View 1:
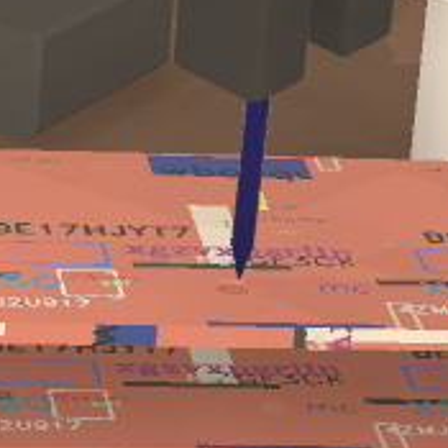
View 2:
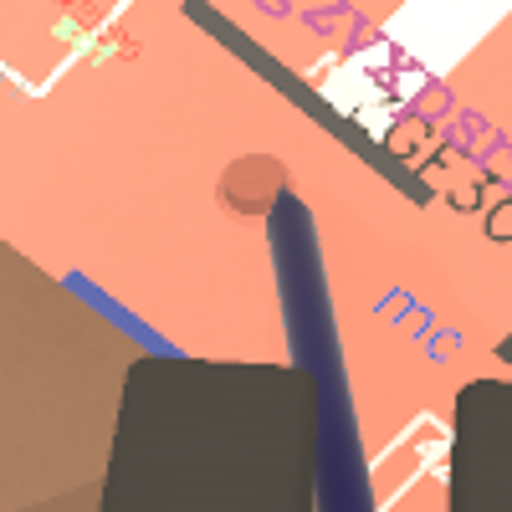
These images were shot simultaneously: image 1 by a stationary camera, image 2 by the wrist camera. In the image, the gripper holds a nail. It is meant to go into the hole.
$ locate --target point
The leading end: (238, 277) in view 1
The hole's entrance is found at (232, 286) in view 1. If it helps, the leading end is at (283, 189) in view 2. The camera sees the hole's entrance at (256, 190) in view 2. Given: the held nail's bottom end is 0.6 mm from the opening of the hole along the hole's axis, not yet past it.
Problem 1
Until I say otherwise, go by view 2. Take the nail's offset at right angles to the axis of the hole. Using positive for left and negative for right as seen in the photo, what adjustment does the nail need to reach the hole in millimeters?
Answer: +1.6 mm

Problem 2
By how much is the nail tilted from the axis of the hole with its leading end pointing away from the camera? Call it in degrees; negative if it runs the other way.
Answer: -1

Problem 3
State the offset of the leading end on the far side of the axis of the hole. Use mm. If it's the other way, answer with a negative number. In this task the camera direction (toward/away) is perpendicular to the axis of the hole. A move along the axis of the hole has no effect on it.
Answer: -0.1

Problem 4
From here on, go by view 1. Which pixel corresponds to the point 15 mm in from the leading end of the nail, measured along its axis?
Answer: (251, 163)

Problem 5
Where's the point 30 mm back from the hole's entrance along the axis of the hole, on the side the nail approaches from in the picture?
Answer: (253, 54)

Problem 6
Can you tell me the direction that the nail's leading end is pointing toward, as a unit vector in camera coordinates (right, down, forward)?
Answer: [-0.10, 0.94, 0.33]

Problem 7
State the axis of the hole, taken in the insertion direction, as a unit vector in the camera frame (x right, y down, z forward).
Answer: [-0.08, 0.94, 0.32]

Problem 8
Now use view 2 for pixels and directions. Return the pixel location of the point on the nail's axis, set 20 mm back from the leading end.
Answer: (317, 361)

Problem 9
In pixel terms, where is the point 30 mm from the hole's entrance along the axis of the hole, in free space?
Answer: (301, 457)

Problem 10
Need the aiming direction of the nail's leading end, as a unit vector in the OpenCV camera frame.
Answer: [-0.10, -0.33, 0.94]

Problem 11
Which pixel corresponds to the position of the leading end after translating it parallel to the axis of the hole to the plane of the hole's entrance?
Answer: (282, 184)

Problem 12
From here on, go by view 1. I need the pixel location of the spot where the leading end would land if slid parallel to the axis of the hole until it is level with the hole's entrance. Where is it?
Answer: (238, 282)
